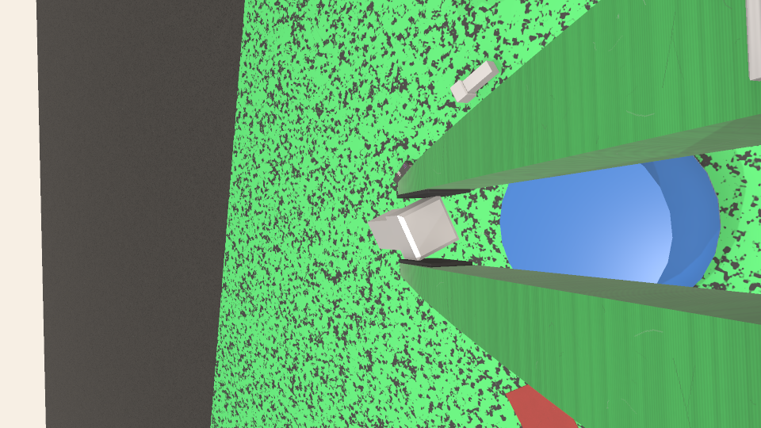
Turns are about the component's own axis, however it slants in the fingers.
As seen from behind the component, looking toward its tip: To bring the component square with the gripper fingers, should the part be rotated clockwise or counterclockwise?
Clockwise

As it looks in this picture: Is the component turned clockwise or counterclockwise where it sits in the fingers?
Counterclockwise
